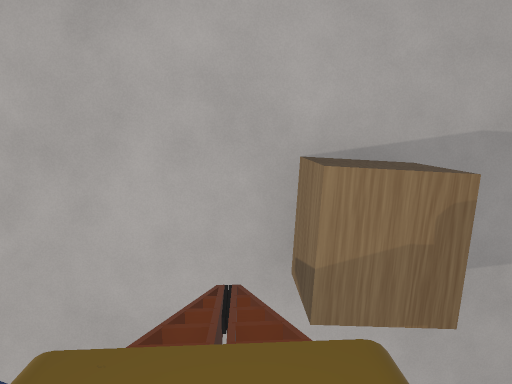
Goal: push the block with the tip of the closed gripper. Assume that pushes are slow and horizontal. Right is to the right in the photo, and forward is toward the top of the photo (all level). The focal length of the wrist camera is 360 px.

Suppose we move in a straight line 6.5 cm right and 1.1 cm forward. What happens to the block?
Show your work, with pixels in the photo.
The push goes from [228, 291] to [386, 262].
In the photo, it goes mostly right.
The center of mass is at [369, 232]. Projected to the push's height, it's at [372, 235].
The push's line passes below the center of mass.
Pushing right, below the center of mass, turns it counterclockwise.
Answer: It slides, and turns counterclockwise by about 35° (seen from above).

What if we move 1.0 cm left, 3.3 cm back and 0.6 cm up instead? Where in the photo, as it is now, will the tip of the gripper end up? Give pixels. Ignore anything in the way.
[205, 375]

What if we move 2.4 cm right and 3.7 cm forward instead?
[287, 202]

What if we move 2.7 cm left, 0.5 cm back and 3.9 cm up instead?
[135, 365]
